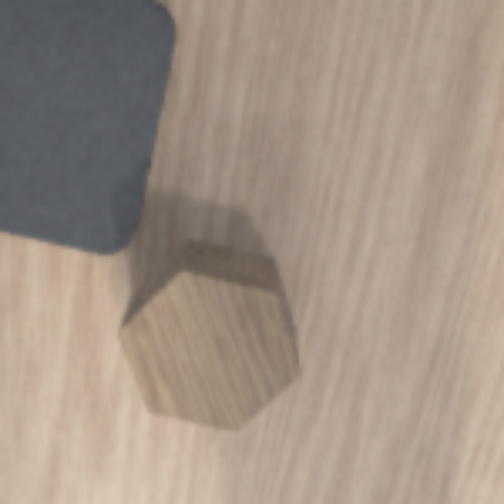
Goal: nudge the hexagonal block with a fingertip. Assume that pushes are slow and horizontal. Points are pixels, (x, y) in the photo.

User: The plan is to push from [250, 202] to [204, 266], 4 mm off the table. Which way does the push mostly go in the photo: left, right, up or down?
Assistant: down

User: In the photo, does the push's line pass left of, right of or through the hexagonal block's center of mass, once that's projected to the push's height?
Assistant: Left of it

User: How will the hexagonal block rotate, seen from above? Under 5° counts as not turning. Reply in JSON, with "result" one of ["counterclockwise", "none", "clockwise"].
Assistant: {"result": "counterclockwise"}
